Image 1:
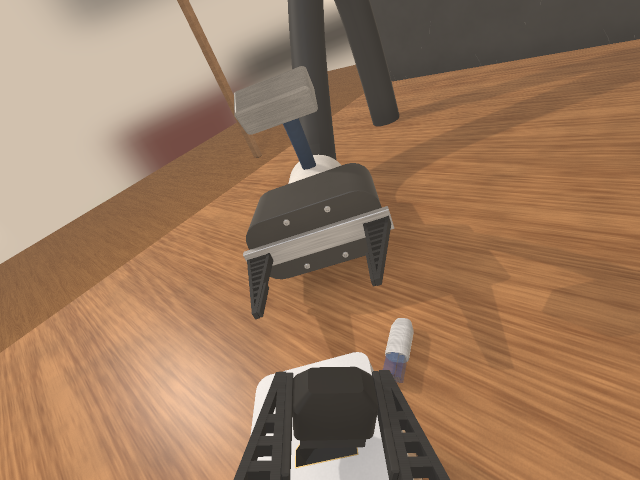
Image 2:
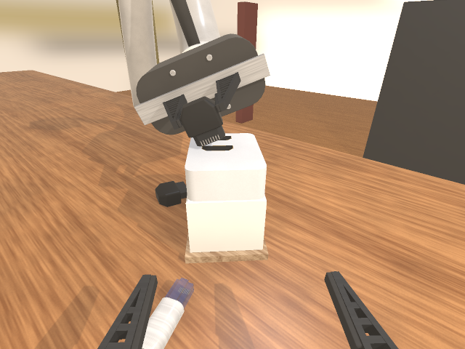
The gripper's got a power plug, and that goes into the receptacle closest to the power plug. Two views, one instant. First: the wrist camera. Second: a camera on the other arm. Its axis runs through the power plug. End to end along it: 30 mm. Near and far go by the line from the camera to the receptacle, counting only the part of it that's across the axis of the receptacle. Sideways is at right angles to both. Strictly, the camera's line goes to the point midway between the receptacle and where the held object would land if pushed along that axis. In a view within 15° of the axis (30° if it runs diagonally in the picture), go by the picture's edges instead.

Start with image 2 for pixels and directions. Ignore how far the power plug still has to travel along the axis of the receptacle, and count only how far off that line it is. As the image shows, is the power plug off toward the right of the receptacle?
No
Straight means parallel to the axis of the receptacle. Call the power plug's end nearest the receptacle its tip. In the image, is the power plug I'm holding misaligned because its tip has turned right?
Yes
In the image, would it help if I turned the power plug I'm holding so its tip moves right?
No
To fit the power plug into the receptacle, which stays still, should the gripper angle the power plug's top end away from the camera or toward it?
Angle the top end 3 degrees away from the camera.
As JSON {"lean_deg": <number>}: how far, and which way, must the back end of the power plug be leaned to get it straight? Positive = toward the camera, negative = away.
{"lean_deg": -3}
